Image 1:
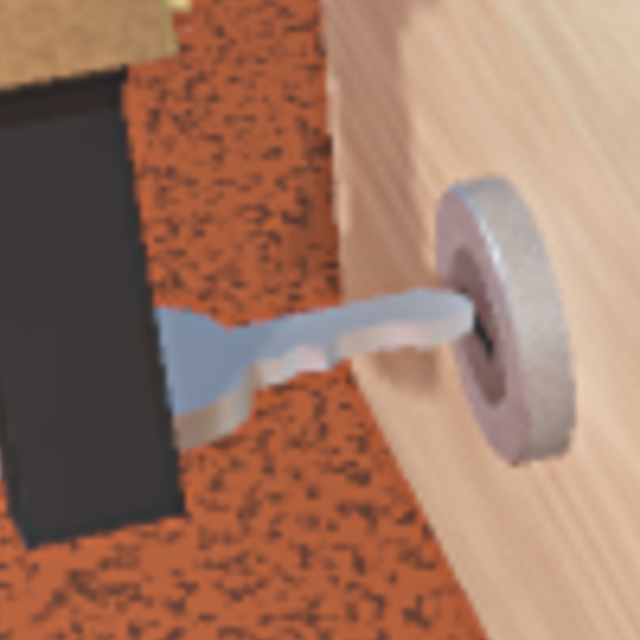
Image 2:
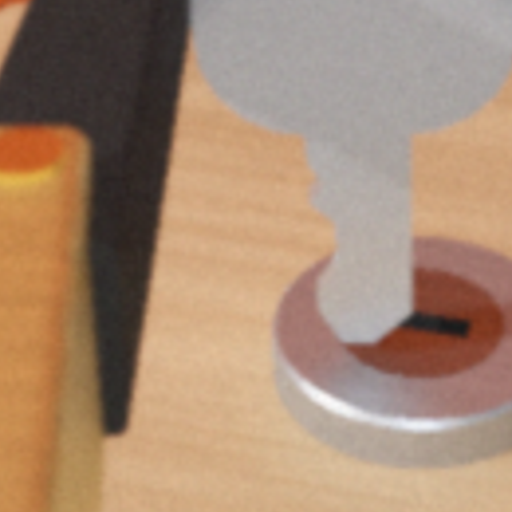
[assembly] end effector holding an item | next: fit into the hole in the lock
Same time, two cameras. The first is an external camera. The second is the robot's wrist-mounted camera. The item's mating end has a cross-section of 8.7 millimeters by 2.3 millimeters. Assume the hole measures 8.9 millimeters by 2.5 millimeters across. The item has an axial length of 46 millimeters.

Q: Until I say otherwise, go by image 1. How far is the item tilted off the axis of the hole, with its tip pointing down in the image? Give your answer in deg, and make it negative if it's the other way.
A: 0
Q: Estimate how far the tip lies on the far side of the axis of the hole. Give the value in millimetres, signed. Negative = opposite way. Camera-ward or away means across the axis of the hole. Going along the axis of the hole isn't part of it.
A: -6.4
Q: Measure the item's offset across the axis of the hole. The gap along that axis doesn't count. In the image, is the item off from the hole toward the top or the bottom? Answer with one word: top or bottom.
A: top
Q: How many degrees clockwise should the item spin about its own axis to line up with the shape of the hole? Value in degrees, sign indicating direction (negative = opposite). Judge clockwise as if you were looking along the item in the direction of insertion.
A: 15
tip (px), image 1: (469, 310)
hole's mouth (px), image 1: (478, 327)
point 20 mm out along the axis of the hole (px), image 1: (258, 374)
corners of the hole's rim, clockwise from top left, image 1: (461, 287), (494, 344), (494, 367), (463, 309)
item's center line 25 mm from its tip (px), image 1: (186, 370)
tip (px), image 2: (358, 333)
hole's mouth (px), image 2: (419, 321)
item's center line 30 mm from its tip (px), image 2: (355, 22)
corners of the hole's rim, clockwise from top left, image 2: (372, 304), (472, 321), (467, 339), (365, 322)
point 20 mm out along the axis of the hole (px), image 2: (420, 125)
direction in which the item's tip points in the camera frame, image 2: [0.02, 0.91, 0.41]
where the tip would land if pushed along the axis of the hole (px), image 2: (358, 352)
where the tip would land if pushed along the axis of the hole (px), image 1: (491, 306)
